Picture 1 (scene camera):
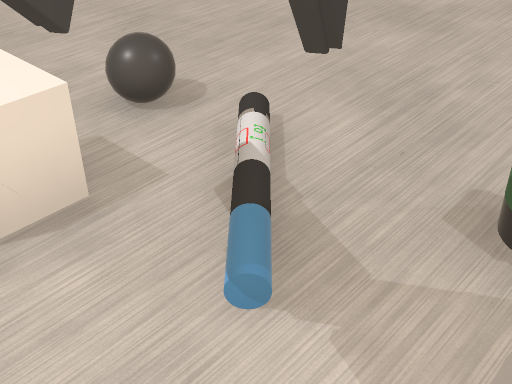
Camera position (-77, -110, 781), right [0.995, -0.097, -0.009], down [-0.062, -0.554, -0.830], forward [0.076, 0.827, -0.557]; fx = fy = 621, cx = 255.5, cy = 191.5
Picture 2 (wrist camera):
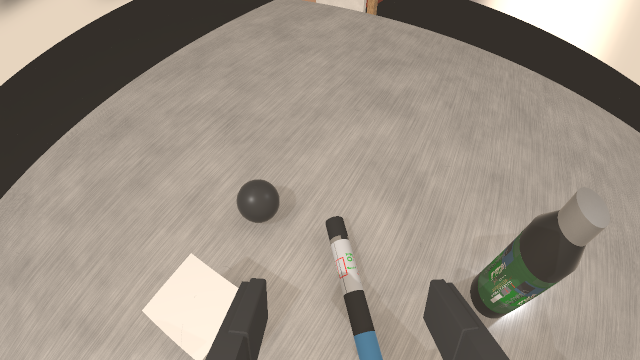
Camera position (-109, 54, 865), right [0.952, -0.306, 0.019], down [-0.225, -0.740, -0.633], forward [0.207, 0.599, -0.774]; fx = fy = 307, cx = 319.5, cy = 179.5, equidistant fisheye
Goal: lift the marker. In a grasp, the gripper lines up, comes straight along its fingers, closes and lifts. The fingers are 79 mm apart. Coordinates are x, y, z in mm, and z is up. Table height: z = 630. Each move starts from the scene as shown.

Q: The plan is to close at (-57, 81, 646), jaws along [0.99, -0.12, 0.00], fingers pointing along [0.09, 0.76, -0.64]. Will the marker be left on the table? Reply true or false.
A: false

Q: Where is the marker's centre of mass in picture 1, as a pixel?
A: (251, 179)

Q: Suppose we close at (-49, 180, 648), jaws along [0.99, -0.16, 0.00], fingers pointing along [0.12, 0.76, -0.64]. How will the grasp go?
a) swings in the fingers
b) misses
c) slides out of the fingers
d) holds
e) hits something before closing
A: d

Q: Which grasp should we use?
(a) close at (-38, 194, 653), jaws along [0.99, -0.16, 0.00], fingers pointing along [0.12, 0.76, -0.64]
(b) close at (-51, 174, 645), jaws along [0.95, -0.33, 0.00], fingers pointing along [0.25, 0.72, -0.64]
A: (b)

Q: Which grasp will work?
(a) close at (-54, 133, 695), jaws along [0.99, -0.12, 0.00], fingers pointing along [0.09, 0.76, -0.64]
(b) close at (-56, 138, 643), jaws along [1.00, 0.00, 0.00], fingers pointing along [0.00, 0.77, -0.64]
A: (b)

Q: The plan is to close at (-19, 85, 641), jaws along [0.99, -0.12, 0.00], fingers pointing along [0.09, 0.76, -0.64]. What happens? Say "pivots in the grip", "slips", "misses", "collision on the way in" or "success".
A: collision on the way in

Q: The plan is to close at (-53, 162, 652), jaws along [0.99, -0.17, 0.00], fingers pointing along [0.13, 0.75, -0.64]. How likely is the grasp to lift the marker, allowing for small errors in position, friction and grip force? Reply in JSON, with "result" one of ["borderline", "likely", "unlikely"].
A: {"result": "borderline"}
